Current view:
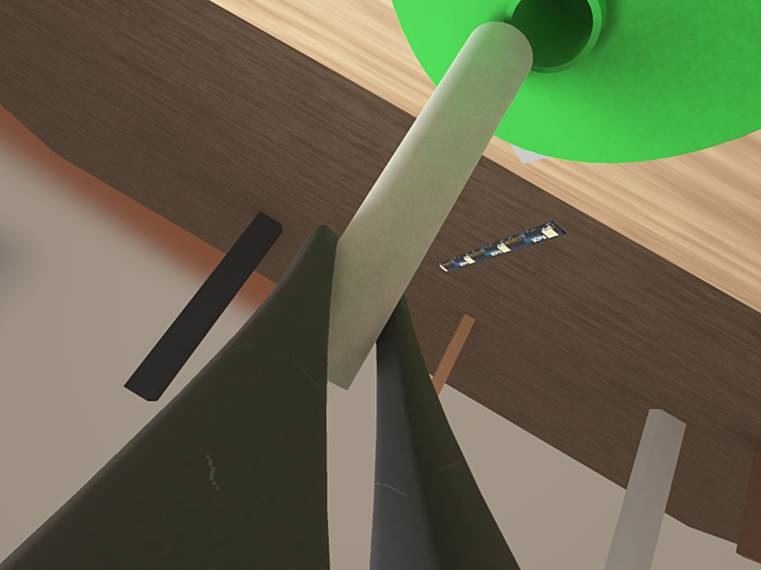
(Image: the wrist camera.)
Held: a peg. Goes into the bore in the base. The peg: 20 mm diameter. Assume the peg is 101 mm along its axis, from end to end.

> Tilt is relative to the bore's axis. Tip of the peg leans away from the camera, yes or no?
No
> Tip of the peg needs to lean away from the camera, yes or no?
Yes
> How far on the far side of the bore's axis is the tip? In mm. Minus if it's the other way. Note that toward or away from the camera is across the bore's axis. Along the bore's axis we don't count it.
+12
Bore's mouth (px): (549, 28)
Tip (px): (498, 56)
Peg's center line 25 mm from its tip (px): (459, 120)
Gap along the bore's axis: 2 mm
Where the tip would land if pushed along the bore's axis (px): (500, 52)
